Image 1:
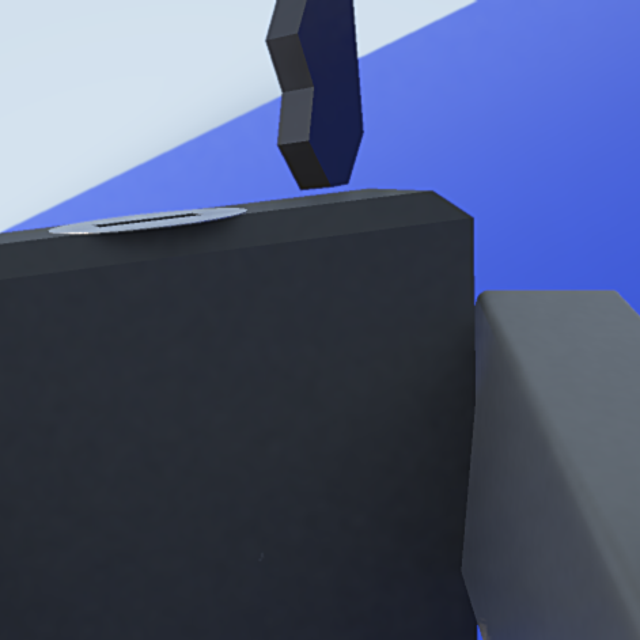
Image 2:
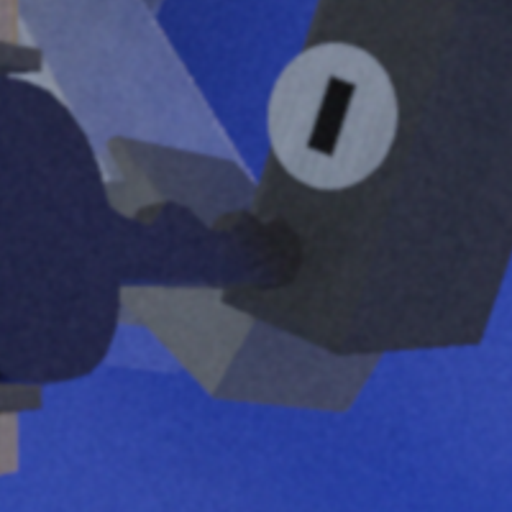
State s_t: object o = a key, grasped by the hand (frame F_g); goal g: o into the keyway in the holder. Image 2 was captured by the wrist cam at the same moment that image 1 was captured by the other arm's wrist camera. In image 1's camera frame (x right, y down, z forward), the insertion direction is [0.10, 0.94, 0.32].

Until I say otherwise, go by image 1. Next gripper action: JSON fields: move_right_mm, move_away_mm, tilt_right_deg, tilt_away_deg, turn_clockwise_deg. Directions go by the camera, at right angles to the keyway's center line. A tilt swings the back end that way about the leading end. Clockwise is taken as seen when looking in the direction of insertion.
{"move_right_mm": -11.3, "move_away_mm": -4.2, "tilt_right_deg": 2, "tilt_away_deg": -1, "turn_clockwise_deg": 32}
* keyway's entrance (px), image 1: x=147, y=220
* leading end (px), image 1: x=324, y=187
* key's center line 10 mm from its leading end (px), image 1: x=309, y=20
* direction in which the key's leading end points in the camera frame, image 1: [0.13, 0.94, 0.30]
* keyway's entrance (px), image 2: x=331, y=116
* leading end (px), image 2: x=289, y=251
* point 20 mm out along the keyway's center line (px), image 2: x=207, y=96
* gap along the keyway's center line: 0.7 mm
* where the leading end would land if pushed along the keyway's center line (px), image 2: x=293, y=251
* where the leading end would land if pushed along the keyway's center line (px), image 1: x=324, y=198
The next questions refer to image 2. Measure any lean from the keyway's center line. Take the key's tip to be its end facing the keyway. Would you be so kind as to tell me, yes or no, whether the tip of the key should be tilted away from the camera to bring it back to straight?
No
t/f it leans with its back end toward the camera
true
